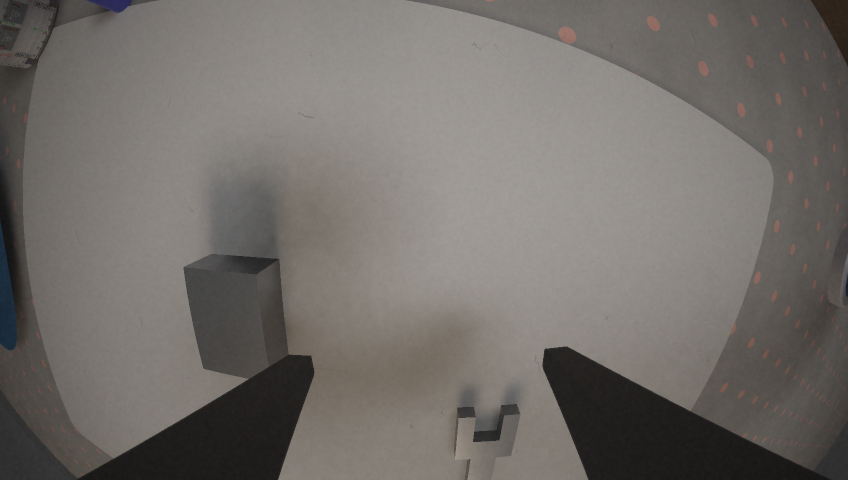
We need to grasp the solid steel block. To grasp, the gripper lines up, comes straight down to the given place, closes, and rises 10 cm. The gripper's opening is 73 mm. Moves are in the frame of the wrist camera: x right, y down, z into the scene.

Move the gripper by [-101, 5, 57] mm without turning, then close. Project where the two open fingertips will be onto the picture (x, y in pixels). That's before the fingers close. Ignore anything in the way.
[184, 318] and [295, 326]

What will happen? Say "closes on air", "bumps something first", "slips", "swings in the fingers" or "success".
success
